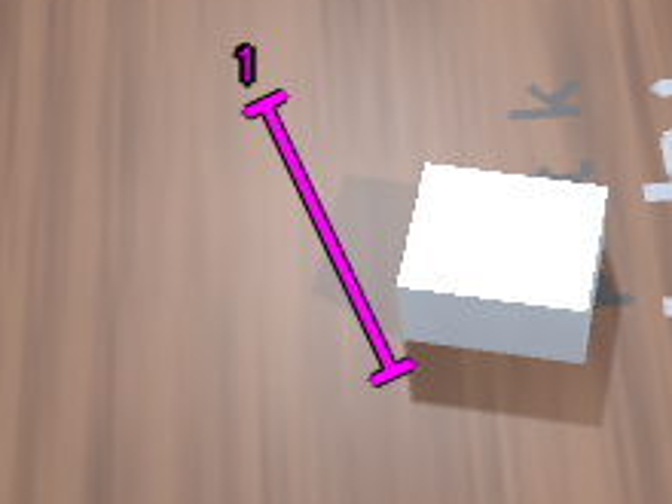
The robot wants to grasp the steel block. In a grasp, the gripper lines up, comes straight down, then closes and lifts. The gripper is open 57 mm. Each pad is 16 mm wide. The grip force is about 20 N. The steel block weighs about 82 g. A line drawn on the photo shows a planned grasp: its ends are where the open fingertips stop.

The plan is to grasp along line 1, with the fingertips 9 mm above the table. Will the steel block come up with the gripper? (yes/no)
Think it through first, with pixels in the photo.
Open fingertips: (265, 104) and (392, 372)
Way in: clear.
The fingers overlap it by 7 mm from their tips.
They only catch its edge, so the first finger pushes it aside.
Answer: no
